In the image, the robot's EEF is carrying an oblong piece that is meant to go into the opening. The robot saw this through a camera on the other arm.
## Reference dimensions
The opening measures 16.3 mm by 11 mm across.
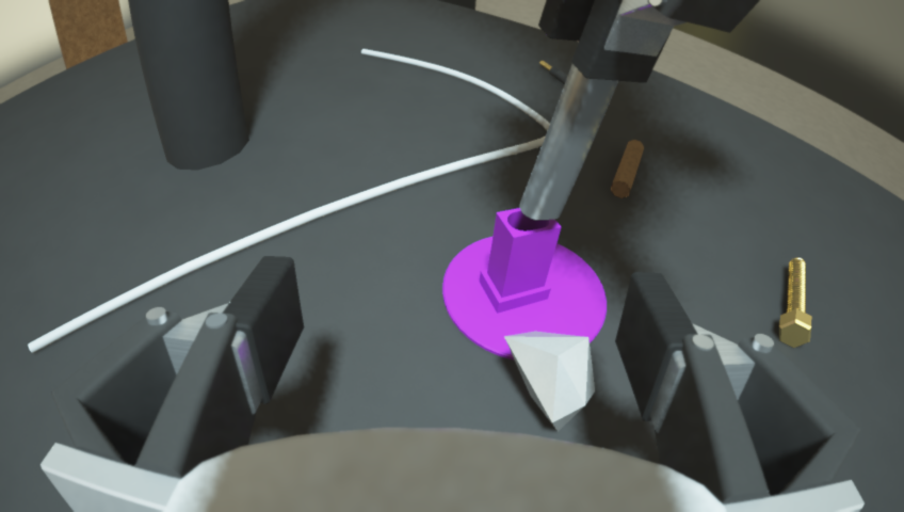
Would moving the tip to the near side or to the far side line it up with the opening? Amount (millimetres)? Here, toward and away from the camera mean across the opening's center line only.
far side, 4 mm

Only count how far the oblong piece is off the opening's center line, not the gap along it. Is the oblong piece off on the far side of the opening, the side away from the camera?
No

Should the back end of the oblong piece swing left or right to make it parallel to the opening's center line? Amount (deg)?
left, 8°

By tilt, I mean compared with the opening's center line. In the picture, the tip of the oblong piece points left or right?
left

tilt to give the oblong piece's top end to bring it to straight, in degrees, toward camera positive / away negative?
+3°

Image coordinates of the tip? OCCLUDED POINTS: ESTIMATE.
[540, 209]

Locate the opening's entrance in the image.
[528, 219]

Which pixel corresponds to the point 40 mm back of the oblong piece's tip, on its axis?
[581, 108]

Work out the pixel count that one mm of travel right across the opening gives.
2.8

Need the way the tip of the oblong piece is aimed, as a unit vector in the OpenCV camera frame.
[-0.22, 0.71, 0.67]

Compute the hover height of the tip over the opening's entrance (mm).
9 mm

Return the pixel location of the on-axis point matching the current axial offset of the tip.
[532, 200]

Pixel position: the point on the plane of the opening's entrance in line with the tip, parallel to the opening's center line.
[536, 228]

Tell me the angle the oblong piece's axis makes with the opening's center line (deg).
9°
